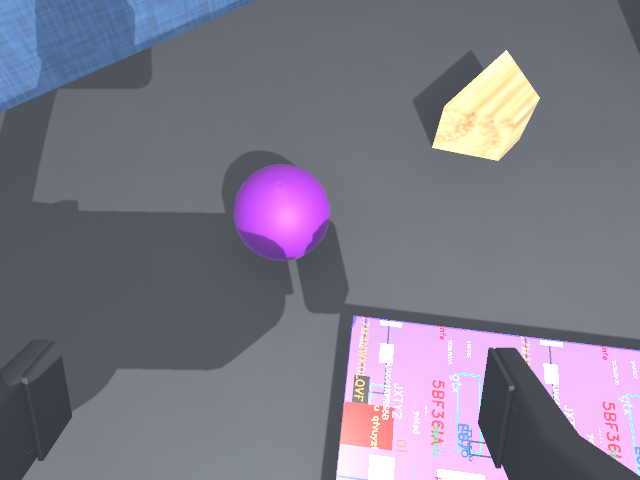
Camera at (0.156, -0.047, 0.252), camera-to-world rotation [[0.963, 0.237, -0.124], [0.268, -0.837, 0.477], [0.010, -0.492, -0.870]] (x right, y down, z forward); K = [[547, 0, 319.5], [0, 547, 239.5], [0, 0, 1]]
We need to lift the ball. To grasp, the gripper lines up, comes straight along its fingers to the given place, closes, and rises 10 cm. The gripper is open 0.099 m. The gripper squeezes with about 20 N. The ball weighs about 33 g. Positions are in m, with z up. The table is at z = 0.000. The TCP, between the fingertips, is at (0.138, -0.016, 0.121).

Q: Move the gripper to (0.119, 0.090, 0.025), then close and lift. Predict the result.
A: It's held firmly, and lifts cleanly.
